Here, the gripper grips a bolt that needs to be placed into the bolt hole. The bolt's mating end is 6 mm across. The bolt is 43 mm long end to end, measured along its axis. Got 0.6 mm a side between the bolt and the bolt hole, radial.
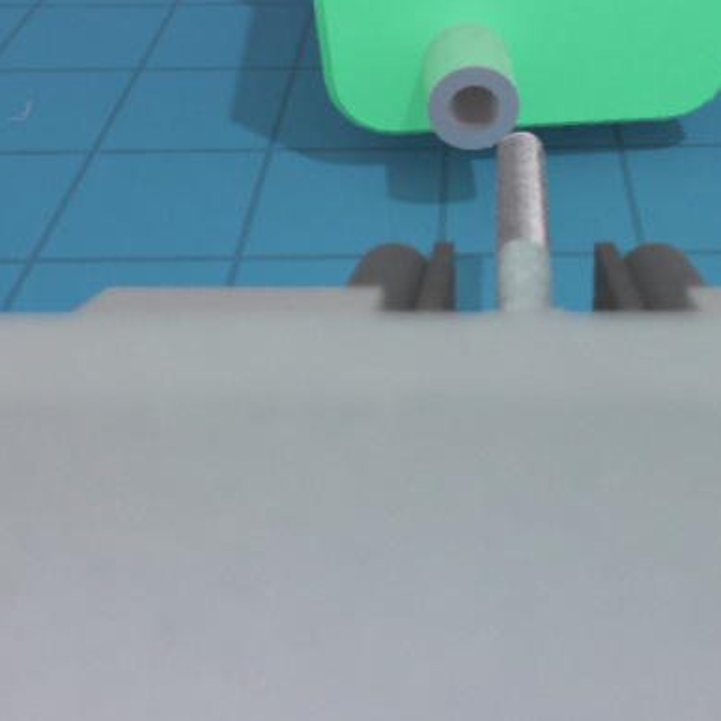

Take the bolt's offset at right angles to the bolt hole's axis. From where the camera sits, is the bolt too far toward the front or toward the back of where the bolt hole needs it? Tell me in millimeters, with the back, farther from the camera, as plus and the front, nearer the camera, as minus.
-2 mm
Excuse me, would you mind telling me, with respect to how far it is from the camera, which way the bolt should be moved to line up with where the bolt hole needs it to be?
Farther from the camera
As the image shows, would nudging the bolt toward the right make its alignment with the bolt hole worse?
Yes
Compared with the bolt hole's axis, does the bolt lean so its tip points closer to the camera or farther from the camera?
farther
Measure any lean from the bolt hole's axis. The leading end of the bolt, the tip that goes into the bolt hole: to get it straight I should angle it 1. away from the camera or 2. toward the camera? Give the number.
2
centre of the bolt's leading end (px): [520, 152]
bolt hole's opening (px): [473, 109]
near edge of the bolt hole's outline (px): [469, 86]
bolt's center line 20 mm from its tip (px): [522, 247]
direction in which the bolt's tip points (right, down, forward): [0.00, -0.65, 0.76]
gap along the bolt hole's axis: 16 mm
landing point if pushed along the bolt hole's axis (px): [506, 88]
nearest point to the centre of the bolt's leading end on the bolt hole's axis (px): [484, 174]
